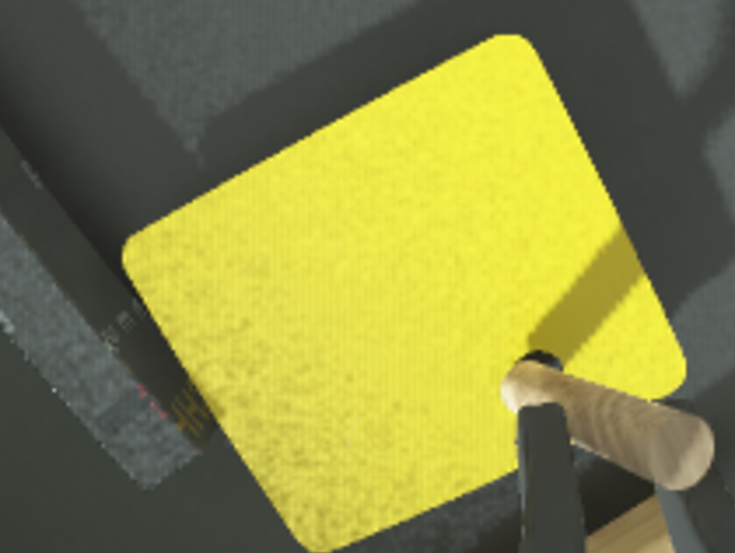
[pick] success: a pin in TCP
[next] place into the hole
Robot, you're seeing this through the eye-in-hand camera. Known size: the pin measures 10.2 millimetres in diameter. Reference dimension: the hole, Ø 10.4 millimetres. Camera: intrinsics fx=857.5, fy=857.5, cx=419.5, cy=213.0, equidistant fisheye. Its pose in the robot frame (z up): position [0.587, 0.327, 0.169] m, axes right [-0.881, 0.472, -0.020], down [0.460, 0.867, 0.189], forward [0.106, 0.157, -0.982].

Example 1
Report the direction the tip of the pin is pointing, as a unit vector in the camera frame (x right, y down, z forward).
[-0.26, 0.03, 0.96]

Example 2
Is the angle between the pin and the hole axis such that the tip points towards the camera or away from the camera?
Away

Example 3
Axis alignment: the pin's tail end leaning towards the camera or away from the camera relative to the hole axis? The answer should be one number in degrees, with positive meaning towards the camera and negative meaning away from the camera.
7

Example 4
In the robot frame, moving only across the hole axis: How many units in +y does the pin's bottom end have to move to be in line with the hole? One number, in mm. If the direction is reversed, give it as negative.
1

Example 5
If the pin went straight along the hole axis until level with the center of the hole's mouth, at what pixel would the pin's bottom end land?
[524, 379]

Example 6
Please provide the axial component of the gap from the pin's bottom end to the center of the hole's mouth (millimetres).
4 mm

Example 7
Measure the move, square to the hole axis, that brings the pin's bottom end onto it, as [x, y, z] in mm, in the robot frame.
[-2.5, 0.5, 0.0]

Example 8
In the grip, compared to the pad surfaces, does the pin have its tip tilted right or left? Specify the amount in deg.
Left, 16 degrees

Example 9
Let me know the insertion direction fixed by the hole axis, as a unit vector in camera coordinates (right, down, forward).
[0.02, -0.19, 0.98]

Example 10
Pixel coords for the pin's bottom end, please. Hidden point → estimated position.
[526, 388]

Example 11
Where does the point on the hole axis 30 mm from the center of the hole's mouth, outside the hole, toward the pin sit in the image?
[558, 445]

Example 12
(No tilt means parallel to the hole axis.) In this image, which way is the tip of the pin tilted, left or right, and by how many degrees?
Left, 19 degrees

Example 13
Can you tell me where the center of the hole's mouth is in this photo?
[537, 376]

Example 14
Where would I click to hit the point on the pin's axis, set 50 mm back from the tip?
[667, 446]
